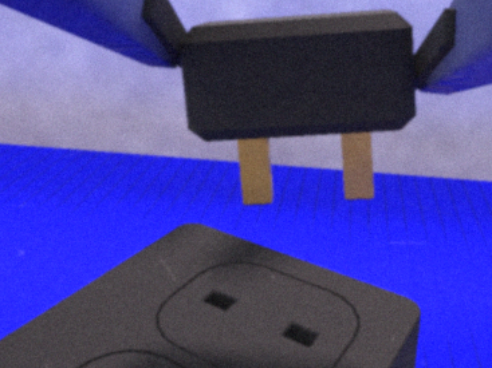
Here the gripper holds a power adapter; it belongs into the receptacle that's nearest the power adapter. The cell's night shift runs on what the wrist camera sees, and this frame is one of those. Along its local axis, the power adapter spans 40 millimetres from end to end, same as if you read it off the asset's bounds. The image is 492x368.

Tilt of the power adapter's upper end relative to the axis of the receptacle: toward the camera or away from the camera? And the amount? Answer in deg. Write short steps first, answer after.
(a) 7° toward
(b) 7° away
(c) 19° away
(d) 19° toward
If it were straight, the power adapter would be seen about 63° from end-on
It's seen about 70° from end-on
Its upper end leans 70 - 63 = 7° away from the camera, so its bottom points toward the camera
Answer: b
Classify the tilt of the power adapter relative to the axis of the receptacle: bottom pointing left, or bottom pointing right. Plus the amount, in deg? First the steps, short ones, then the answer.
Bottom at (308, 199)
30 mm back along its center line: (298, 64)
If it were straight, that would be at (315, 67)
The difference has a component of 15.8 px left
At about 4.82 px/mm, that's 15.8 / 4.82 = 3.3 mm
Its upper end leans asin(3.3 / 30) = 6° that way, so its bottom points right
Answer: right, 6°
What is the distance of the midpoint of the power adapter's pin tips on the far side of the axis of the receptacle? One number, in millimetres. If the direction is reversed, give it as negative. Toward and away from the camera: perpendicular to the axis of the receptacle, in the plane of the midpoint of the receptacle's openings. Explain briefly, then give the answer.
Bottom at (308, 199), receptacle at (258, 316)
Gap along the axis ≈ 28.6 mm
Pushed straight in, it lands at (303, 311)
Its miss has a component of 6.1 px away from the camera
Scale that way ≈ 2.84 px/mm
Offset = 6.1 / 2.84 = 2.1 mm
Answer: 2.1
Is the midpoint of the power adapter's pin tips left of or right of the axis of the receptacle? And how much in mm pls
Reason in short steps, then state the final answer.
Bottom at (308, 199), receptacle at (258, 316)
Gap along the axis ≈ 28.6 mm
Pushed straight in, it lands at (303, 311)
Its miss has a component of 44.6 px right
Scale that way ≈ 4.35 px/mm
Offset = 44.6 / 4.35 = 10.3 mm
Answer: right, 10.3 mm
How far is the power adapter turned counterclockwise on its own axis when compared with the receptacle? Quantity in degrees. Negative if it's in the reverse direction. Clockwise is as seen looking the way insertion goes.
27
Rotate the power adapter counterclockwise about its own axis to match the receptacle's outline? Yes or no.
no
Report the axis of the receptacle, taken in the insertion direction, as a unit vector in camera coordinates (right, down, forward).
[-0.04, 0.96, 0.28]
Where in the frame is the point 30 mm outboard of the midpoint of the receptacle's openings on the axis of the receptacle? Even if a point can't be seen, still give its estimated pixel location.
(261, 197)
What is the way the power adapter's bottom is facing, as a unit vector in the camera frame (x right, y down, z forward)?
[0.07, 0.98, 0.16]
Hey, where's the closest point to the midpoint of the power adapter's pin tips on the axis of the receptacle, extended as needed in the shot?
(261, 202)
